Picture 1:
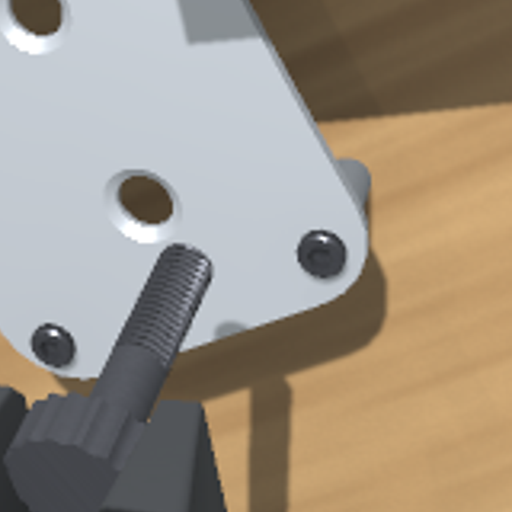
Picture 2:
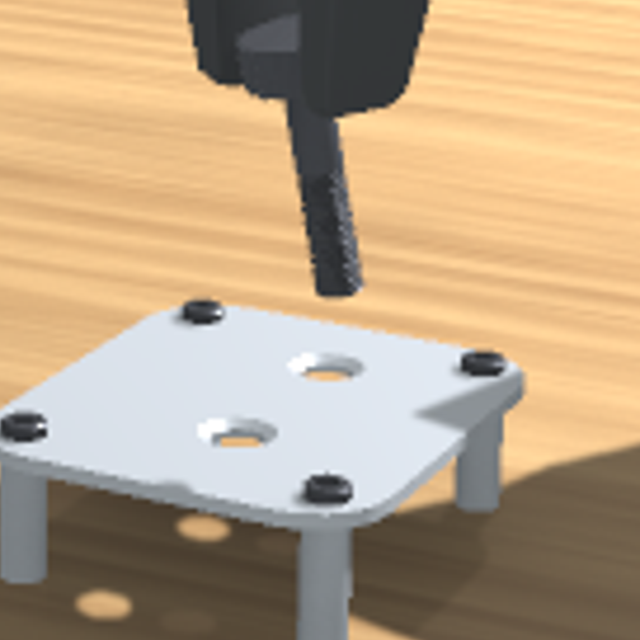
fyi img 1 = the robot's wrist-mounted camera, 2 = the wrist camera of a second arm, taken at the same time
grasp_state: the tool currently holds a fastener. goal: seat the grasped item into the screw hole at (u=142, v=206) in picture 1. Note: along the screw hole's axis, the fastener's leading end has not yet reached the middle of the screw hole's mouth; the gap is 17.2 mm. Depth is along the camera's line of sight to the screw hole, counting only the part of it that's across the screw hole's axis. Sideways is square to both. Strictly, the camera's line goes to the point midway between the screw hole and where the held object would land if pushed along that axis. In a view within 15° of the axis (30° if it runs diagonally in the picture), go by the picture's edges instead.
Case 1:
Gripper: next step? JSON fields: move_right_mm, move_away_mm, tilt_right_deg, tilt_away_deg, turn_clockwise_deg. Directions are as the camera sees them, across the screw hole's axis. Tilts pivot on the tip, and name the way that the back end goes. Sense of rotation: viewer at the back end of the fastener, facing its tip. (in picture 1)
{"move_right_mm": -6.2, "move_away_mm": 9.0, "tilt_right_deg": -1, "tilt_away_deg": -11, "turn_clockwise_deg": 0}
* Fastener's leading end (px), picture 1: [187, 263]
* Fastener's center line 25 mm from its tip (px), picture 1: [87, 475]
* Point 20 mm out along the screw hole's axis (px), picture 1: [78, 313]
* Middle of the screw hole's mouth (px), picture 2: [237, 432]
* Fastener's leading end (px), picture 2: [340, 290]
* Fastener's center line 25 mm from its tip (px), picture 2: [300, 52]
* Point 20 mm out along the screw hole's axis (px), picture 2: [242, 246]
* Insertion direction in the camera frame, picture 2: [-0.02, 0.96, 0.27]
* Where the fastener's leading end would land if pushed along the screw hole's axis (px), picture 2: [334, 452]
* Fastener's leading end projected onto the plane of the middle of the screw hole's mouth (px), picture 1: [233, 173]
